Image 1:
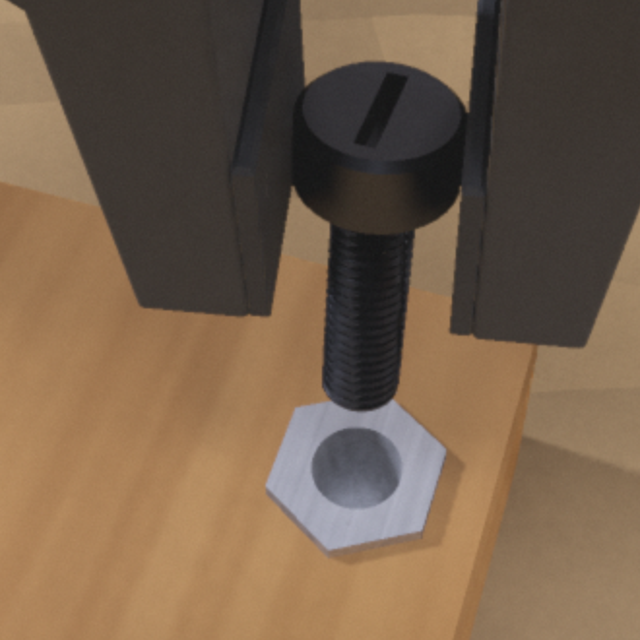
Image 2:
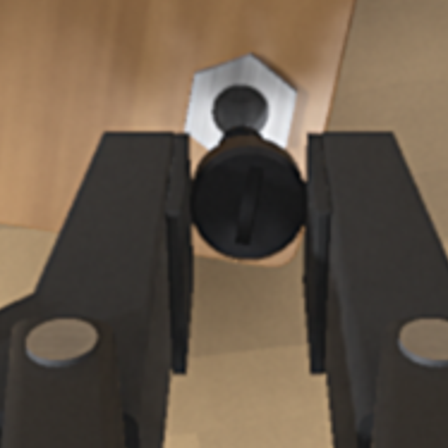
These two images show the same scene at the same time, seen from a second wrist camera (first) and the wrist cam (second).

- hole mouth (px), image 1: (356, 467)
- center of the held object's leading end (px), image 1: (360, 383)
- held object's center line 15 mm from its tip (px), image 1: (371, 241)
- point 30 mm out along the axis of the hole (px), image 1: (362, 251)
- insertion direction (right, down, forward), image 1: [-0.02, 0.65, 0.76]
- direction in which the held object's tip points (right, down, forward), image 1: [-0.06, 0.76, 0.65]
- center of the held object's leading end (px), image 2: (241, 148)
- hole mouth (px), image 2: (240, 112)
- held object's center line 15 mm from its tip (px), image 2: (245, 177)
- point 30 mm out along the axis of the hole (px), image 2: (241, 205)
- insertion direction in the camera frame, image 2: [-0.01, -0.40, 0.92]
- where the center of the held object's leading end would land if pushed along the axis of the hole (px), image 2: (241, 112)
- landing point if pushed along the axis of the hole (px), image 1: (358, 467)
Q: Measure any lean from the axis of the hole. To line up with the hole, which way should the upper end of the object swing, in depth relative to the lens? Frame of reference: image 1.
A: Toward the lens
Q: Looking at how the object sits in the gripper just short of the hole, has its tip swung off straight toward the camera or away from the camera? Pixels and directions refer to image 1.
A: Its tip has swung 9° toward the camera.
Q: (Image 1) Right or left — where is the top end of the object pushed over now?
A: It is pushed over to the right.
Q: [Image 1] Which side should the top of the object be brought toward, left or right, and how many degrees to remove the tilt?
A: Left, 2°
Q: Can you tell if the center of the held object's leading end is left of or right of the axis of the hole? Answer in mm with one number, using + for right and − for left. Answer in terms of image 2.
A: 0
